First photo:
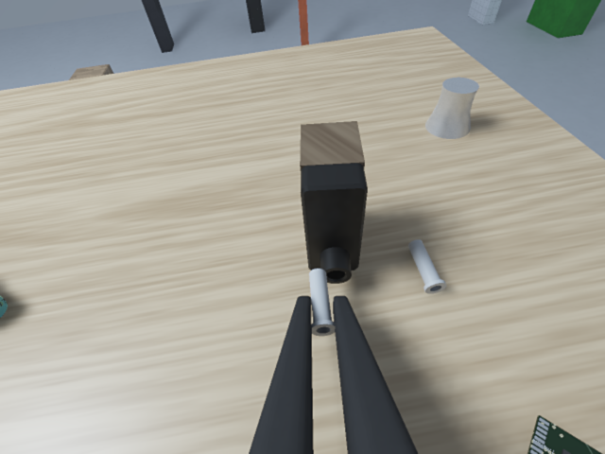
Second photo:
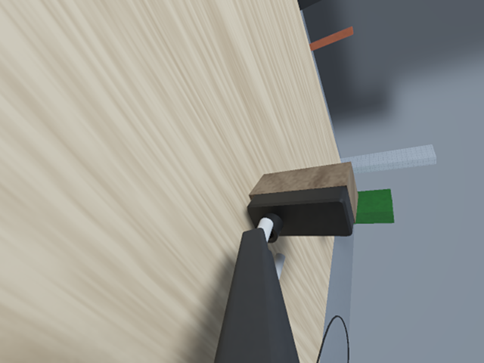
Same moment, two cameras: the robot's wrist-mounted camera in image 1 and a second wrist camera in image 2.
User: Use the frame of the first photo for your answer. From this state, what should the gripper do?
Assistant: Swing the held item's rear end 3.8 degrees left and 4.0 degrees away from the camera, pivoting on its leading end. Move the held item 9.6 mm right and 4.0 mm away from the camera. Then guide it straight in.
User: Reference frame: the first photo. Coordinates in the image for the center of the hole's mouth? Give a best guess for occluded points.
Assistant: (336, 276)
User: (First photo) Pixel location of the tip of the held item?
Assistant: (317, 273)
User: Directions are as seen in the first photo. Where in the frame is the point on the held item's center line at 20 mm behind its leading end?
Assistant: (321, 308)
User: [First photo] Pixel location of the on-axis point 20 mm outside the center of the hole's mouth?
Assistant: (338, 311)
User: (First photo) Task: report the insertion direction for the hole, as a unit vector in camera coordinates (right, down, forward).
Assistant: [0.01, -0.77, 0.64]
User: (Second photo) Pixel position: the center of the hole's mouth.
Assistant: (266, 234)
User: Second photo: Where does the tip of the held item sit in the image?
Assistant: (266, 223)
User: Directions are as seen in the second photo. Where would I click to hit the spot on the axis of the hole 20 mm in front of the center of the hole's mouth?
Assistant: (255, 255)
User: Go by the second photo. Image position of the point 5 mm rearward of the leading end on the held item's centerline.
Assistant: (264, 228)
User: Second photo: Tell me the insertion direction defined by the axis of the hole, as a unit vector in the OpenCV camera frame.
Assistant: [0.42, -0.51, 0.76]
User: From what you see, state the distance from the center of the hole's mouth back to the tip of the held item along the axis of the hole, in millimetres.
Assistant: 0.6
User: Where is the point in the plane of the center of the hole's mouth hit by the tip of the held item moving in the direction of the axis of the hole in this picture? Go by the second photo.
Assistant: (266, 222)
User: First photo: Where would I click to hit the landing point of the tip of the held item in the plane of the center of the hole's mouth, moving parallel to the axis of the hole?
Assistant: (317, 272)
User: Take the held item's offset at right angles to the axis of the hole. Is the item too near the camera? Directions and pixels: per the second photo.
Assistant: Yes
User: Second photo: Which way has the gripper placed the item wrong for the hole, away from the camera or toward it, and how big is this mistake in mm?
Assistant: Toward the camera, 9.9 mm.
